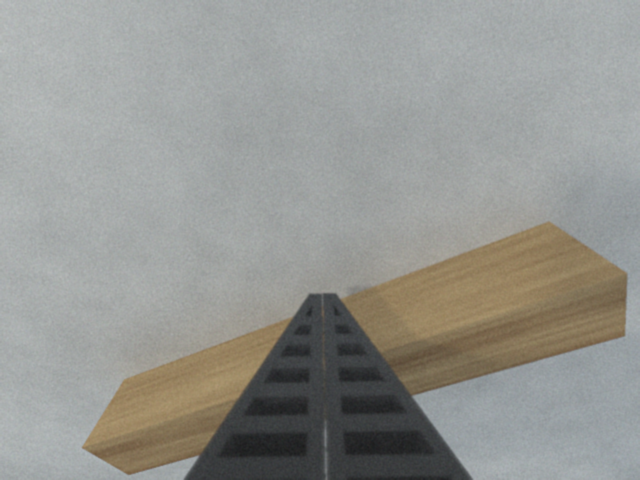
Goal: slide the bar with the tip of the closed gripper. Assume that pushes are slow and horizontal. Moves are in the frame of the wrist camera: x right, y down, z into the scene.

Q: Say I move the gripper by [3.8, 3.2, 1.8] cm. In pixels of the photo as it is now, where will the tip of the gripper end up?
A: [417, 370]

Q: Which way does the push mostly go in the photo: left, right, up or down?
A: right

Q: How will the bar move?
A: It slides, and turns clockwise by about 25° (seen from above).
